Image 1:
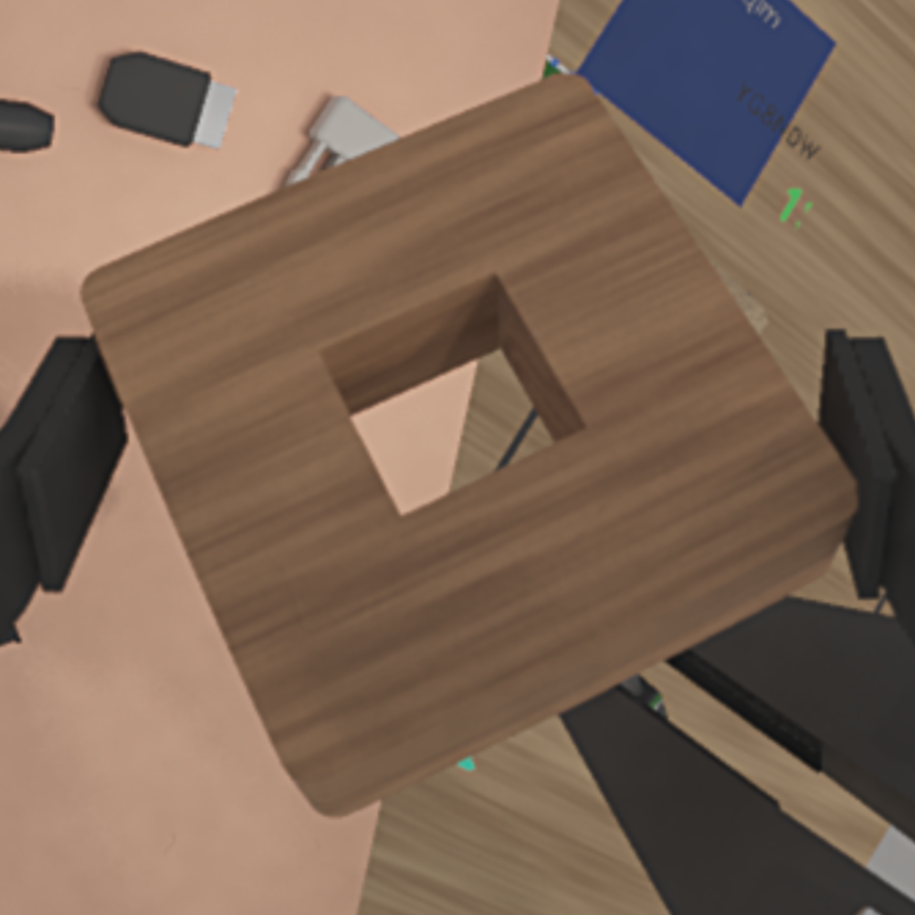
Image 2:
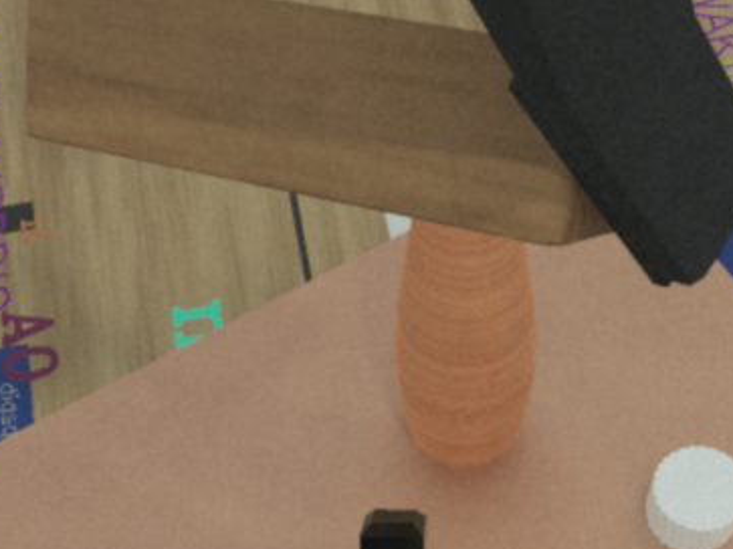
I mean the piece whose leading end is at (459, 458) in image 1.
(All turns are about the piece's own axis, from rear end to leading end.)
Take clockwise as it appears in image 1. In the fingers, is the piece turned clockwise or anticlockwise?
Anticlockwise
